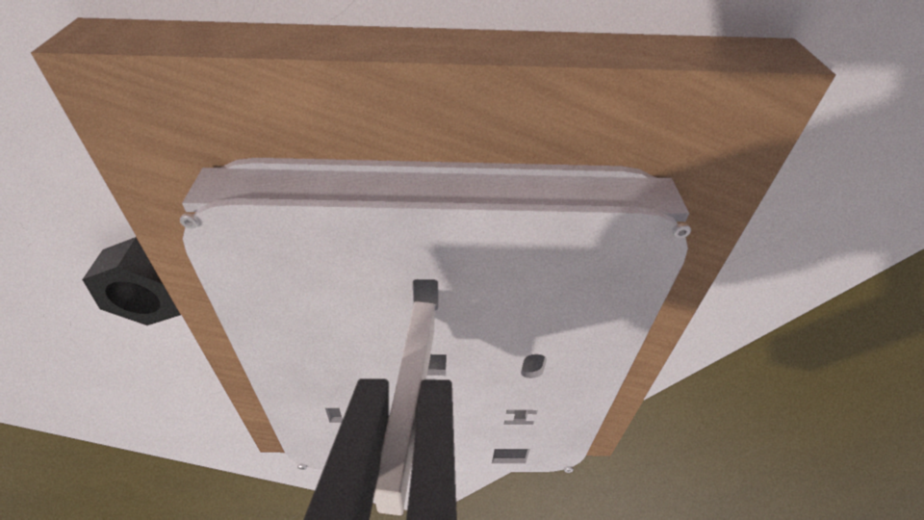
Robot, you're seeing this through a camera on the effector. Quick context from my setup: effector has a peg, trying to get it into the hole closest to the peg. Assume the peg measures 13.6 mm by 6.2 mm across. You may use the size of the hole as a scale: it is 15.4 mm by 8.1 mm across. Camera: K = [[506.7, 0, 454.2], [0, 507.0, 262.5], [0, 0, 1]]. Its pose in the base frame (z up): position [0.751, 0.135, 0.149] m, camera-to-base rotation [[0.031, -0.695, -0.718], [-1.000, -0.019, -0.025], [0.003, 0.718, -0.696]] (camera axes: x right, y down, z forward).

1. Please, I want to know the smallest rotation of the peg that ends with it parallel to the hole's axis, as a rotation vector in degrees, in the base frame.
[6, -1, 0]
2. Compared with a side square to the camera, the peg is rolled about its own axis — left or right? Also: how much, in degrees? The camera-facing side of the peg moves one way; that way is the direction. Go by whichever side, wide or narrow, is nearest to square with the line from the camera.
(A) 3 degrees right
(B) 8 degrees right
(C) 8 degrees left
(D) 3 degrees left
C
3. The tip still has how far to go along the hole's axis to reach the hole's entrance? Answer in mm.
7.5 mm
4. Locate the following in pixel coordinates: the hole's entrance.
(425, 295)
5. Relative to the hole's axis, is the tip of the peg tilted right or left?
Right
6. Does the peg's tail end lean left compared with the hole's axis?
Yes
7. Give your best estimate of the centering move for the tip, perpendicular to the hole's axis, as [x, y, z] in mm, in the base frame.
[0.9, 0.0, 0.0]
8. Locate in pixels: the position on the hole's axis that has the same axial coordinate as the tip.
(424, 314)
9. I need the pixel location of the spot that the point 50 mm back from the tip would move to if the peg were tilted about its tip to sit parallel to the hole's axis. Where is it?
(416, 481)
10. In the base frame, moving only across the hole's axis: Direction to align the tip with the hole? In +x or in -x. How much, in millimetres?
+x, 0.9 mm
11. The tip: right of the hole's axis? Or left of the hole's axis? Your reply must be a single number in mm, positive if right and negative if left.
0.0
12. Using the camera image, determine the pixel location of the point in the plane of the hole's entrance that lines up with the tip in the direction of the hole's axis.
(425, 297)
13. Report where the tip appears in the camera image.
(424, 316)
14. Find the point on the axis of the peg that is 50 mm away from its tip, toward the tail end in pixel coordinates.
(393, 478)
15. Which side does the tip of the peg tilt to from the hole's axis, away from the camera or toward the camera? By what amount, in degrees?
Away, 1 degree
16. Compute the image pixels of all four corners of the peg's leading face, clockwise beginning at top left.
(414, 300), (434, 302), (434, 330), (415, 328)
